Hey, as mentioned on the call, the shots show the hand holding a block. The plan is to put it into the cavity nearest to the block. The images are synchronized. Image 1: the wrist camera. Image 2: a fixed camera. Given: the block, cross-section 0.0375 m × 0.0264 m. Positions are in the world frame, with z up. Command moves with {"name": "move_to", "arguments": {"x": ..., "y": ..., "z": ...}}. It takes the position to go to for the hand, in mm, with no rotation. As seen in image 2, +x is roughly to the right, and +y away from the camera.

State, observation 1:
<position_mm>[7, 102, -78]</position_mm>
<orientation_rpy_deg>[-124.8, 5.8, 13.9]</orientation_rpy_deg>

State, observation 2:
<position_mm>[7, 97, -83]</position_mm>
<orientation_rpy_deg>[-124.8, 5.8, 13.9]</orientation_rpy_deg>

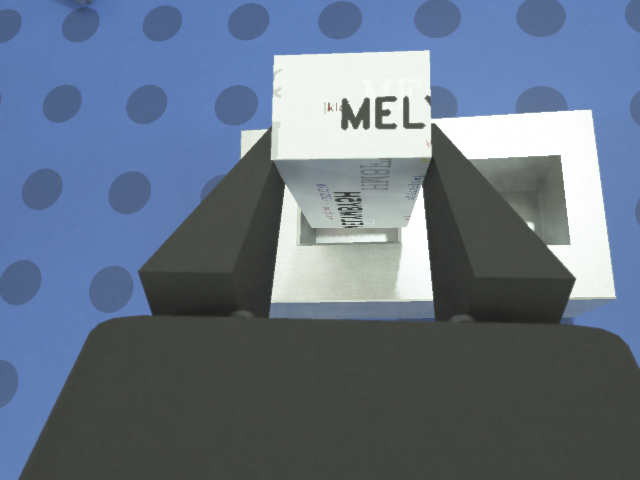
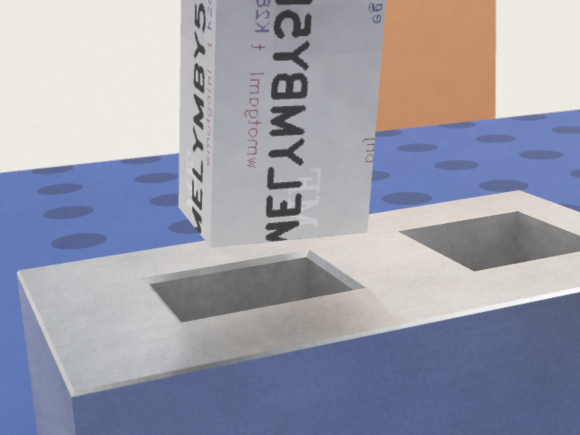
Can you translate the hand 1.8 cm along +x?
{"name": "move_to", "arguments": {"x": 25, "y": 97, "z": -83}}
